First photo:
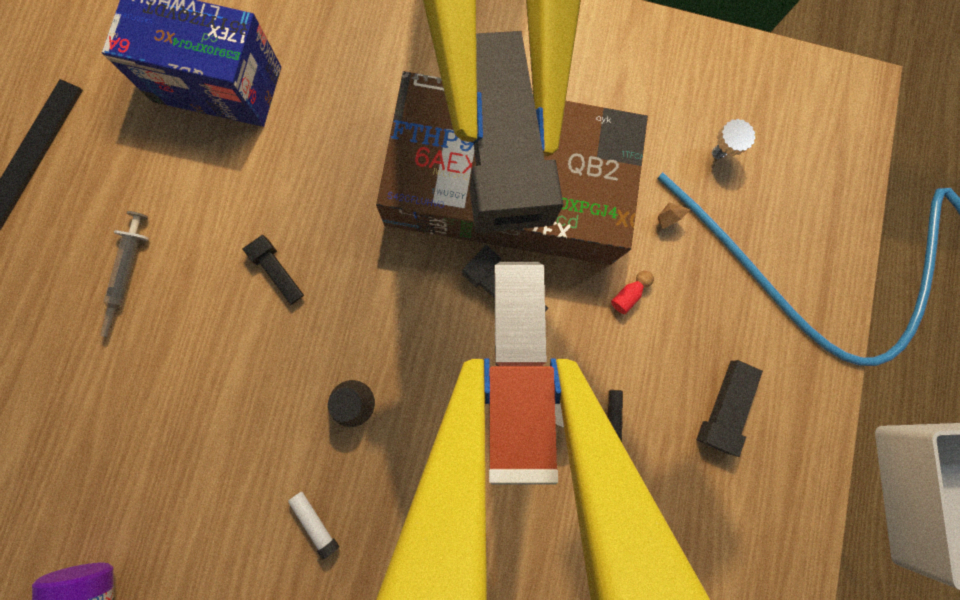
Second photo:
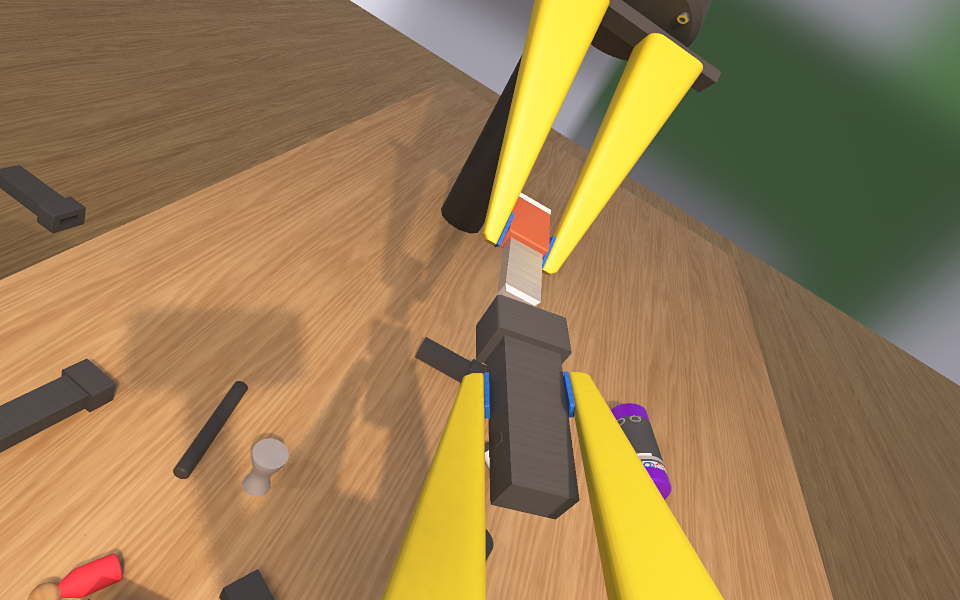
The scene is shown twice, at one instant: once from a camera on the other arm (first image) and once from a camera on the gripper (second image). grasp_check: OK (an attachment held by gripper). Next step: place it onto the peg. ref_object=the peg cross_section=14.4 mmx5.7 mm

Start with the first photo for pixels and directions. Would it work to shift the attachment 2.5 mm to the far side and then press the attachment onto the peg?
Not yet. Tilt the attachment's rear end 7° right, pivoting on its leading end. Turn it 4° clockwise, as seen from its rear end. Then make that move, and push it straight on.
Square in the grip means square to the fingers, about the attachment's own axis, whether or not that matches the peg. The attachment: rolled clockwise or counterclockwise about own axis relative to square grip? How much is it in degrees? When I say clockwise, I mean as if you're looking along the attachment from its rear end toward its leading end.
27° clockwise
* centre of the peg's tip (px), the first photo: (518, 263)
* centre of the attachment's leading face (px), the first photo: (517, 219)
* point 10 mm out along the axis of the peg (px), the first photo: (518, 232)
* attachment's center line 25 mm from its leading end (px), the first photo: (506, 146)
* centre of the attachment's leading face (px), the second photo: (520, 322)
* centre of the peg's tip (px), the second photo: (518, 300)
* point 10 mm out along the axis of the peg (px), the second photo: (517, 319)
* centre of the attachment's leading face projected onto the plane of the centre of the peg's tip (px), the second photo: (522, 296)
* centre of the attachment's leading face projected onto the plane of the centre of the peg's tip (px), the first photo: (518, 261)
